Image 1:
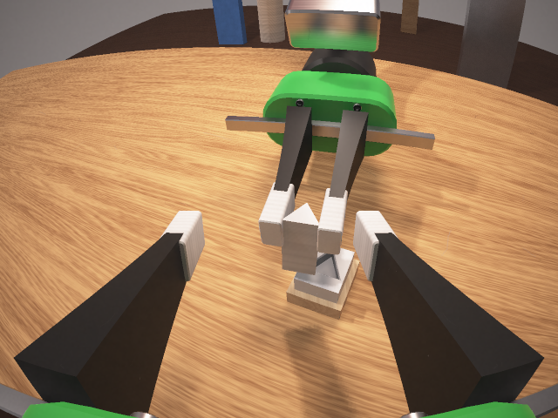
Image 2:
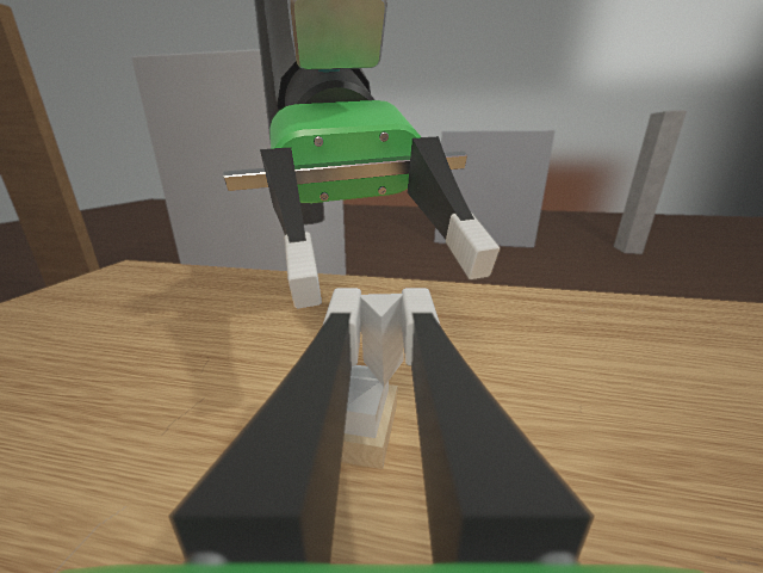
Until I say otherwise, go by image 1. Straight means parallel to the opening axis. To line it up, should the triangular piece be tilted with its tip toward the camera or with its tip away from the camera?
Tilt it 7° with its tip away from the camera.

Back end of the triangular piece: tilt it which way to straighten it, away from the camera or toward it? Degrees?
Toward the camera, 7°

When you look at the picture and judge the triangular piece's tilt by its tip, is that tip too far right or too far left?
The tip is too far left.

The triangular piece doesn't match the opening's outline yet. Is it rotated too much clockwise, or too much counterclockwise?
It's rotated too much counterclockwise.

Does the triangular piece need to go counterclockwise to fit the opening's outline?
No

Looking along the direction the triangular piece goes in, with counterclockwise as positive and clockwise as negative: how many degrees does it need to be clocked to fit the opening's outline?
-11°

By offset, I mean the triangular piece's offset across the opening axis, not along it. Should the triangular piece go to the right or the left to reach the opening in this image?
The right

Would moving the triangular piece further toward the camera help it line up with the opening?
No
